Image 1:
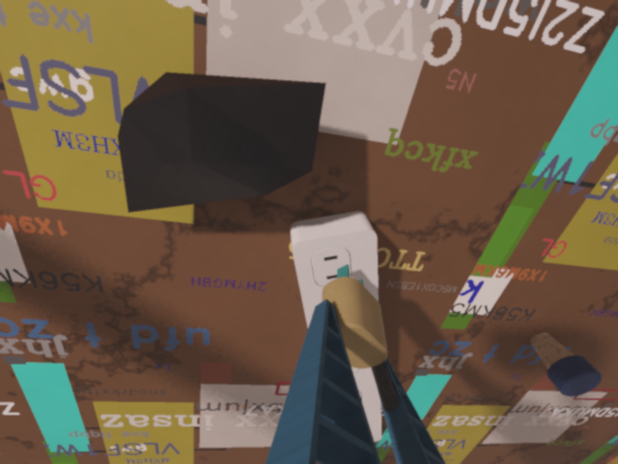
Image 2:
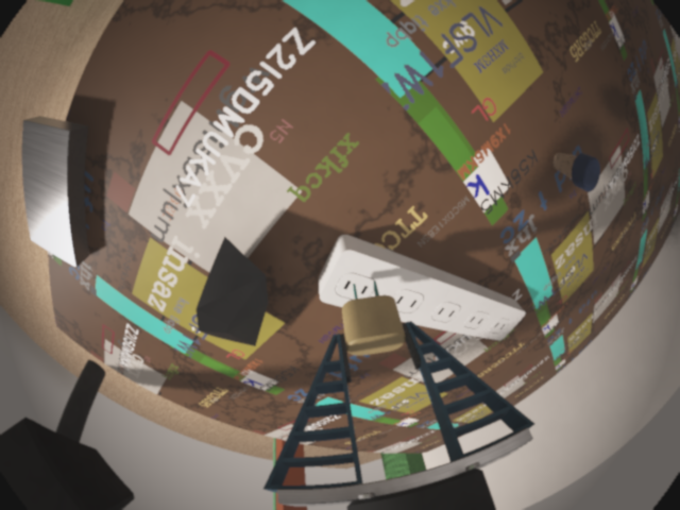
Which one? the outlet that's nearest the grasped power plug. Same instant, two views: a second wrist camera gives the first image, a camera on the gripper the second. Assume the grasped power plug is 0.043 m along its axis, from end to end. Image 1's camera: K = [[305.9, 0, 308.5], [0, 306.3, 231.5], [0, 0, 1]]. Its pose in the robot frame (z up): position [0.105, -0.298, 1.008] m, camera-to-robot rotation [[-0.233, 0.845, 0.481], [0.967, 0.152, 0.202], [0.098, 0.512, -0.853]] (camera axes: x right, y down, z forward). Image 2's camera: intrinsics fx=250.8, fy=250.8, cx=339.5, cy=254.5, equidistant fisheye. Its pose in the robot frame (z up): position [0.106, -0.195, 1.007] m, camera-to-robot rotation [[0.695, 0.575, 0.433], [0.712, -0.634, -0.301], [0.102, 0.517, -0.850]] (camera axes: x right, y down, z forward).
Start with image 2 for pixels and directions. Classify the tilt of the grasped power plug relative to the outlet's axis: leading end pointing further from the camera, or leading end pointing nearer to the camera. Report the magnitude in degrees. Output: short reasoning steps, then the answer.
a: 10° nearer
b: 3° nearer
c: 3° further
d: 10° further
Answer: Leading end at [364, 285]
30 mm back along its center line: [372, 326]
If it were straight, that would be at [374, 319]
The difference has a component of 6.3 px further from the camera
At about 1.21 px/mm, that's 6.3 / 1.21 = 5.2 mm
Its back end leans asin(5.2 / 30) = 10° that way, so its leading end points nearer to the camera
Answer: a
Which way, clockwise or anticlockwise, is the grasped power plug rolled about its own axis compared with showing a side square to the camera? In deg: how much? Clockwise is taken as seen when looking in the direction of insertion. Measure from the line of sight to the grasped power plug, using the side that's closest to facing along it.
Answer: 6° clockwise
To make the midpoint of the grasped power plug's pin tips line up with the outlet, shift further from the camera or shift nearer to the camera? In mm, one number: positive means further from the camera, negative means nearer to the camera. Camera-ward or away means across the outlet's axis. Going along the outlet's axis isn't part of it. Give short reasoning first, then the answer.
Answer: Image 2: leading end at [364, 285], outlet at [355, 287]
Image 1: leading end at [350, 274], outlet at [331, 267]
Let g be the gap along the axis, d the offset away from image 2's camera, and s the offset to the right in image 2
s ≈ 5.6 mm
In image 2 it looks -0.2 mm out along the axis: 0.64 g + 0.77 d - 0.02 s = -0.2
In image 1 it looks 8.1 mm across the axis (right is positive): -0.84 d + 0.54 s = 8.1
Solving: g = 7.1 mm, d = -6.0 mm
Answer: 6.0
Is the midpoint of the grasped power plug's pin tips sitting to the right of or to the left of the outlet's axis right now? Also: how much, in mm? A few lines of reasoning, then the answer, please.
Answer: Leading end at [364, 285], outlet at [355, 287]
Gap along the axis ≈ 7.2 mm
Pushed straight in, it lands at [362, 278]
Its miss has a component of 8.6 px to the right
Scale that way ≈ 1.53 px/mm
Offset = 8.6 / 1.53 = 5.6 mm
Answer: 5.6 mm right
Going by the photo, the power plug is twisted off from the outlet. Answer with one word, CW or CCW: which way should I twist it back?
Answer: CW
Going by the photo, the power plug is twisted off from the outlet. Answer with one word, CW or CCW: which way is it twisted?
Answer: CCW
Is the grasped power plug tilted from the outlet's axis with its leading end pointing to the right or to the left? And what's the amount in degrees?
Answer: 3° right
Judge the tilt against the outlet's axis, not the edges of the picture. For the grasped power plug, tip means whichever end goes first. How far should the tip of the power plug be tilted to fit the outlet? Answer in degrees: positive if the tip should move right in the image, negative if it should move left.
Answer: -3°
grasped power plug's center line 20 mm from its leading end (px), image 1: [352, 304]
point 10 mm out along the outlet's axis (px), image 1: [335, 279]
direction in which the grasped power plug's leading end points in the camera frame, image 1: [0.06, -0.59, 0.81]
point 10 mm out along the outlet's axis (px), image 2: [358, 297]
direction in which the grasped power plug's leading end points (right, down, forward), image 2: [-0.09, -0.67, 0.74]
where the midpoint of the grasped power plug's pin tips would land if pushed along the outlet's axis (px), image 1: [347, 266]
